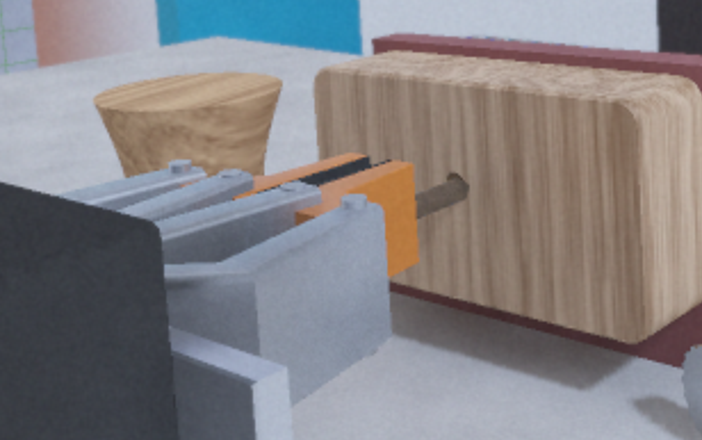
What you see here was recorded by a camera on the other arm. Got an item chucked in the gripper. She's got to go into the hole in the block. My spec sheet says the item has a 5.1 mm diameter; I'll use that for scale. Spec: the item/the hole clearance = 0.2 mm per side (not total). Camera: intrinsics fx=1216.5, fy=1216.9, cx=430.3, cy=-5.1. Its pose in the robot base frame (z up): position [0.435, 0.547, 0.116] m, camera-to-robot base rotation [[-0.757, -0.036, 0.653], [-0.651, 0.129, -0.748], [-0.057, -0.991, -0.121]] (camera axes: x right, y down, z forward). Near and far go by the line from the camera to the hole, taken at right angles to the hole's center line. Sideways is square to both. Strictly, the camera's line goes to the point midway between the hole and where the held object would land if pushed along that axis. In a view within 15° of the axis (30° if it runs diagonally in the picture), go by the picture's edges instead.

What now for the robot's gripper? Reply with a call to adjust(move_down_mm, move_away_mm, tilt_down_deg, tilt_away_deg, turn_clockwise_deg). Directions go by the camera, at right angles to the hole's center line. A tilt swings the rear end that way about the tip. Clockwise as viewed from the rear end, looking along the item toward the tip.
adjust(-1.2, 3.6, 0, 0, 0)
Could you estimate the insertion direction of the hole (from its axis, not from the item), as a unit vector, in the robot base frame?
[0.00, -1.00, 0.00]
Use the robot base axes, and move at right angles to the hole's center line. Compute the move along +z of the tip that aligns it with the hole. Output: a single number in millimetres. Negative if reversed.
-0.4
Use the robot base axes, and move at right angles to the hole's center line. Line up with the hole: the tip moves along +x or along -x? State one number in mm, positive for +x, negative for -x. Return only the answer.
3.7
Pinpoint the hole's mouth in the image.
[454, 185]
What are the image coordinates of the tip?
[467, 186]
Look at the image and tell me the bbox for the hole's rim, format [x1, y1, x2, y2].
[445, 173, 464, 197]
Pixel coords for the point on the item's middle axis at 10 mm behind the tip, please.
[437, 198]
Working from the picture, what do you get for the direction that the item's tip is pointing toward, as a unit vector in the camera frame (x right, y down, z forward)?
[0.65, -0.13, 0.75]
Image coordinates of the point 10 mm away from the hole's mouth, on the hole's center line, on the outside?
[425, 197]
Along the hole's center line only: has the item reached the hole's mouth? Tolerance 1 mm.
yes
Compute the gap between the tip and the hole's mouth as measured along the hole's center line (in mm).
0.1
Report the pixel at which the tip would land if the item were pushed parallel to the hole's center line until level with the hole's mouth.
[467, 186]
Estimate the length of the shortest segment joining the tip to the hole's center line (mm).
3.8
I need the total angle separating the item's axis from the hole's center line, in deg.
0
